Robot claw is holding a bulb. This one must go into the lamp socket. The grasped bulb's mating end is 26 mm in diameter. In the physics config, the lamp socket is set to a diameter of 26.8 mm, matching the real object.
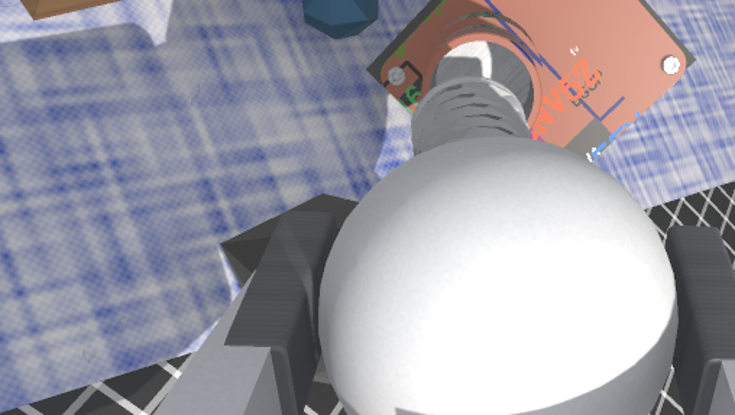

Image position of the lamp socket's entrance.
(481, 95)
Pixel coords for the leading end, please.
(469, 125)
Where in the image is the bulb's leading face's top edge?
(469, 77)
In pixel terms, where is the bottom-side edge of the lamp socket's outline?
(483, 146)
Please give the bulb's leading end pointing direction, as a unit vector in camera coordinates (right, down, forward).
[-0.15, -0.66, 0.73]
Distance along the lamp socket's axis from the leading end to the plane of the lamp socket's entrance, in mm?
Can't tell exactly when looking along the axis: about 17 to 39 mm. A look from the side would help.
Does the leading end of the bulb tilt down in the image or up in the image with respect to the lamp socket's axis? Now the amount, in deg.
20° up
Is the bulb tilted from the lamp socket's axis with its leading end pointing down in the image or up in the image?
up
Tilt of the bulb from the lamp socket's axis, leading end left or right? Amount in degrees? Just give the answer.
6° left
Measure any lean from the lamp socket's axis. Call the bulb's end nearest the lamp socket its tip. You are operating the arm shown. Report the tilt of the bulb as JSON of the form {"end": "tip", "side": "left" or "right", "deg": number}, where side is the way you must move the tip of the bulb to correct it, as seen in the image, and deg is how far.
{"end": "tip", "side": "right", "deg": 6}
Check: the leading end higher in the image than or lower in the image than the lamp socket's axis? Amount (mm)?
2 mm lower
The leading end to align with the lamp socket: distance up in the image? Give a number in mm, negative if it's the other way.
2
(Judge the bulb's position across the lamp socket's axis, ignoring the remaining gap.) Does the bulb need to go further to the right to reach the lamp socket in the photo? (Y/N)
Y
